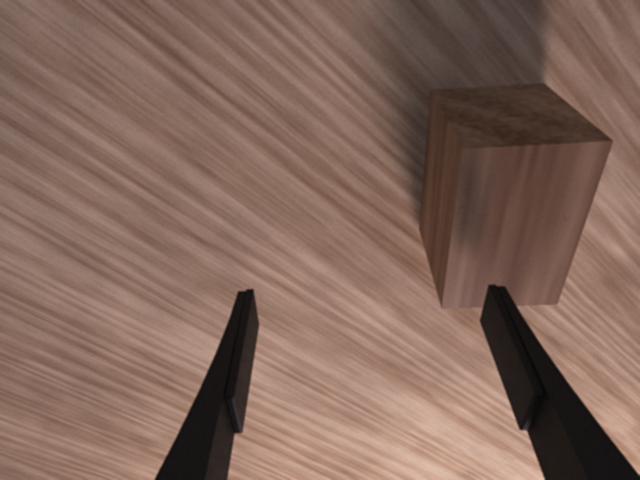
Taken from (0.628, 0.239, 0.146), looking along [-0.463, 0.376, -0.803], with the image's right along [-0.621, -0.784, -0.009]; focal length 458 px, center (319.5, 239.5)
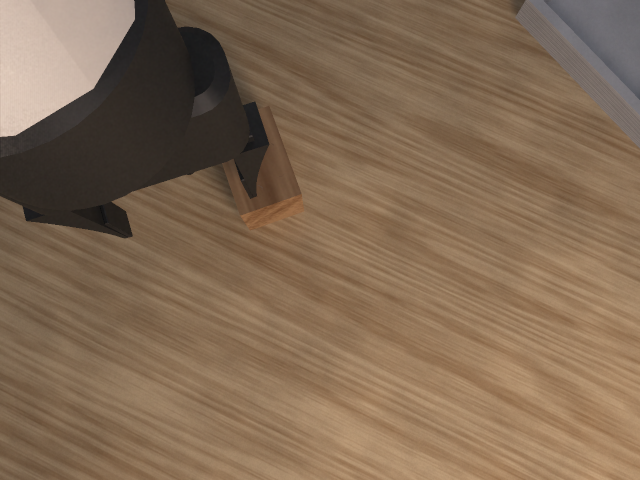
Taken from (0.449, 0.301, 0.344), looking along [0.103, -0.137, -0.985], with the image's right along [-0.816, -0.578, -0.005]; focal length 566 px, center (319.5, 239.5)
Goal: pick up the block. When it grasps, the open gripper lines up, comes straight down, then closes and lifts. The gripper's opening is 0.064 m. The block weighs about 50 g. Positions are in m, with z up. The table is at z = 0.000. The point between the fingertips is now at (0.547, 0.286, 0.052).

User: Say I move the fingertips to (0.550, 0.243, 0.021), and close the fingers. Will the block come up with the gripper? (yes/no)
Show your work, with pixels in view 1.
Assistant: Open fingertips: (366, 166) and (581, 160)
Their height above the table: 0.021 m
Way in: clear.
The fingers overlap it by 0.022 m from their tips.
Width at the pads: 0.036 m
Once gripped, the pads press on it head-on.
Weight: about 50 g
Center of mass: (493, 195), 0.011 m horizontally from the middle of where it's gripped
The pads can hold that.
Answer: yes

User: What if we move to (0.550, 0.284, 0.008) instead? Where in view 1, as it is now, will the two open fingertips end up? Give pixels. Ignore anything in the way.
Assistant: (269, 212) and (449, 207)

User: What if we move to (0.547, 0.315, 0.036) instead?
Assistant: (198, 310) and (388, 307)
